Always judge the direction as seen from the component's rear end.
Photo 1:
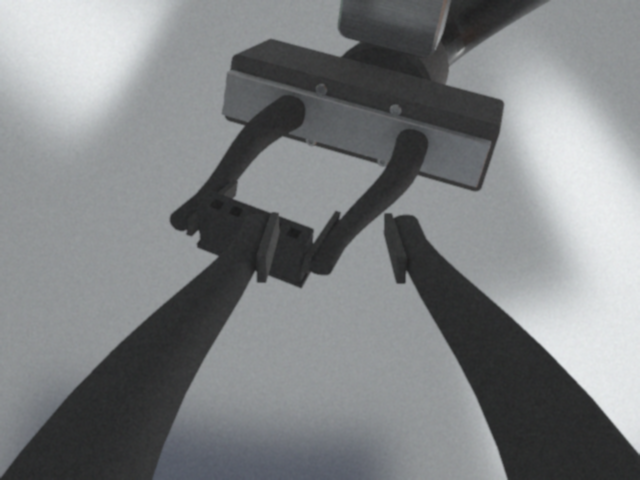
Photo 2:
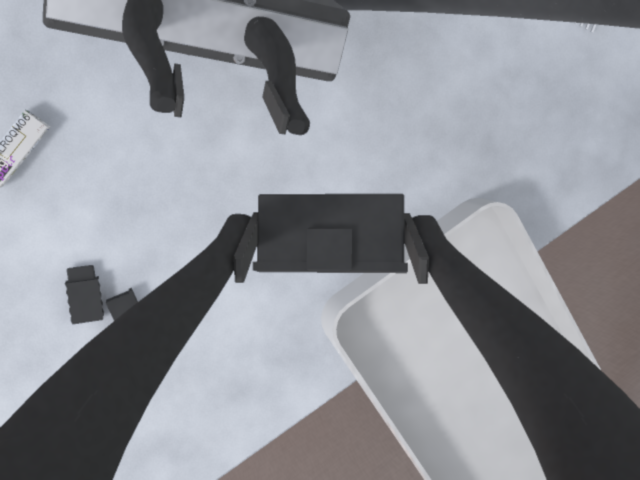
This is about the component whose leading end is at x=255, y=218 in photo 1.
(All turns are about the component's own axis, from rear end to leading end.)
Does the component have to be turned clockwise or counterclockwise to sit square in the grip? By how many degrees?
clockwise, 4.4°
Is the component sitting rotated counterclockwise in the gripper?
yes
